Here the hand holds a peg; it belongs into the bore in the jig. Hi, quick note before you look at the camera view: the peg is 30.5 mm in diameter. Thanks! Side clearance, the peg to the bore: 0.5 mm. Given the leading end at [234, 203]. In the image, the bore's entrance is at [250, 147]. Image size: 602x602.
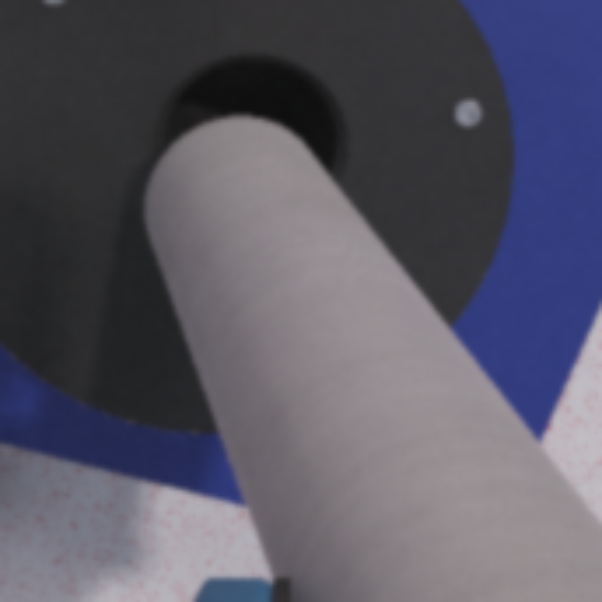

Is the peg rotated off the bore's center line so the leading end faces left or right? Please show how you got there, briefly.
Leading end at [234, 203]
50 mm back along its center line: [316, 351]
If it were straight, that would be at [251, 359]
The difference has a component of 65.7 px right
At about 7.78 px/mm, that's 65.7 / 7.78 = 8.4 mm
Its tail end leans asin(8.4 / 50) = 10° that way, so its leading end points left
Answer: left

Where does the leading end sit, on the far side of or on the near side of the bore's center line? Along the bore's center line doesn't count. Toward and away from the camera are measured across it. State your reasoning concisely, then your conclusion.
Leading end at [234, 203], bore at [250, 147]
Gap along the axis ≈ 16.4 mm
Pushed straight in, it lands at [230, 167]
Its miss has a component of 17.0 px to the far side
Scale that way ≈ 5.19 px/mm
Offset = 17.0 / 5.19 = 3.3 mm
Answer: far side

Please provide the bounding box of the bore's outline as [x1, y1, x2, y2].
[163, 64, 338, 228]

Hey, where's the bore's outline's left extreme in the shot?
[163, 158]

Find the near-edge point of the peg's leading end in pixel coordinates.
[223, 119]

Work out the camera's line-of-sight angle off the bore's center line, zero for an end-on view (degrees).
21°

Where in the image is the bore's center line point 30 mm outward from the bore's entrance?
[261, 216]
